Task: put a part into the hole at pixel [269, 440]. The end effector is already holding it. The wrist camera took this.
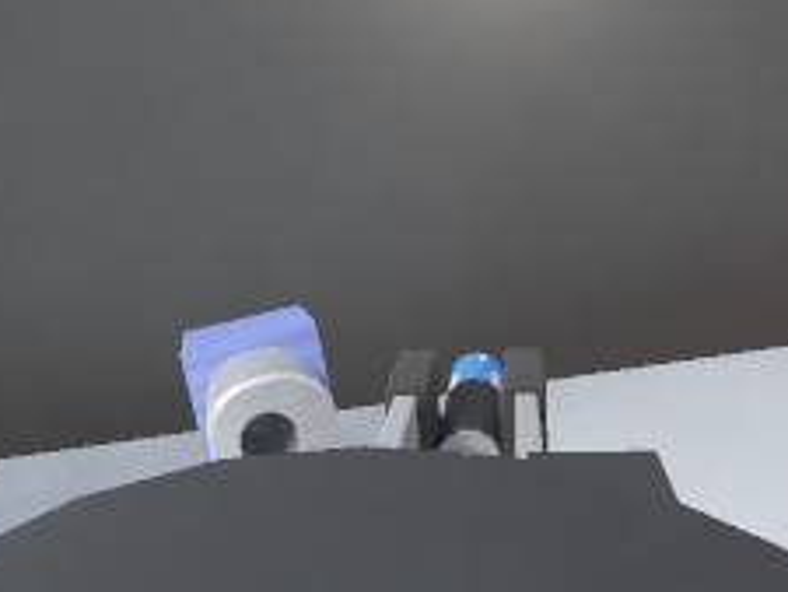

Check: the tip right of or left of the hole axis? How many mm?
right, 39.1 mm
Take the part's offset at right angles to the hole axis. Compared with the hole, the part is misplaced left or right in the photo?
Right
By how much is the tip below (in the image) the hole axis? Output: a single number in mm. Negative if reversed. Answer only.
-11.4
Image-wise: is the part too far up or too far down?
Too far up
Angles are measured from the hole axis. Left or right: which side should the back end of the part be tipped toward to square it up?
Right
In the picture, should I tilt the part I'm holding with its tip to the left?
Yes
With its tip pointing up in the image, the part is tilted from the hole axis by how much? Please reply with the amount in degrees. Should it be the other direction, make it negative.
6
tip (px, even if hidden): [477, 378]
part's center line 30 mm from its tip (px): [472, 429]
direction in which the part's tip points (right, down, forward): [0.00, -0.16, 0.99]
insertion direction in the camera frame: [-0.32, -0.06, 0.95]
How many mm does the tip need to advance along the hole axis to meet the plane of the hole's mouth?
Unclear from nearly end-on: probably 1 to 20 mm. A side view would help.
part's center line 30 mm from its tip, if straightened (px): [529, 410]
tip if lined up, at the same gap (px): [272, 452]
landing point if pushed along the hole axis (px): [465, 370]
